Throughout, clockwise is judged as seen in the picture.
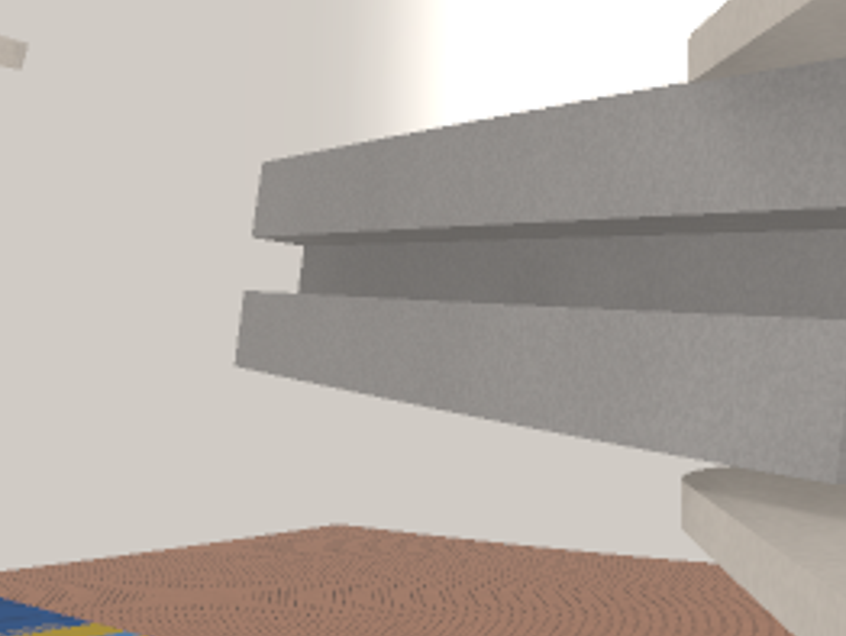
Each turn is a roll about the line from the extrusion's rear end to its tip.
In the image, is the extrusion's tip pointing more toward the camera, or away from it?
away

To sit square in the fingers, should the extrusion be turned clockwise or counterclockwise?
counterclockwise
